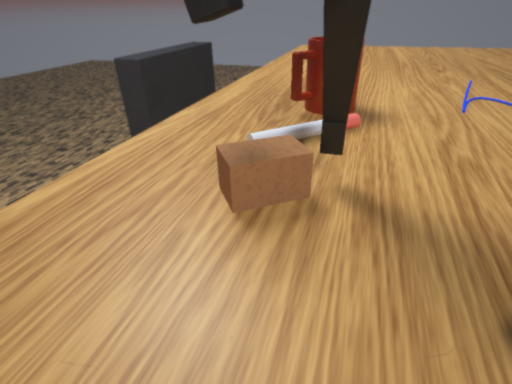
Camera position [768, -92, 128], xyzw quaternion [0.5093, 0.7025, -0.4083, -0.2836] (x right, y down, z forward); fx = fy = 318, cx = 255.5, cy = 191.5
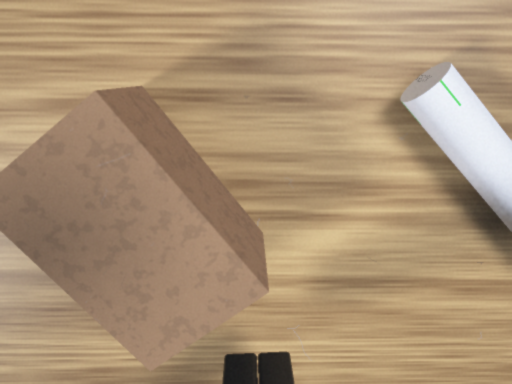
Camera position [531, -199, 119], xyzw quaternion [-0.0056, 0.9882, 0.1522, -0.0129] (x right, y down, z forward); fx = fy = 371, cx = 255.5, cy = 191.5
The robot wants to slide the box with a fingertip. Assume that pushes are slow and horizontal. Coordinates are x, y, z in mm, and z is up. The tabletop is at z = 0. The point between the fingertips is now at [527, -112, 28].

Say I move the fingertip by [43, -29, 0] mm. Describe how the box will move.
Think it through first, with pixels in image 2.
The push goes from [257, 375] to [105, 292].
In image 2, it goes mostly left.
The center of mass is at [145, 219]. Projected to the push's height, it's at [136, 233].
The push's line passes below the center of mass.
Pushing left, below the center of mass, turns it clockwise.
Answer: It slides, and turns clockwise by about 35° (seen from above).
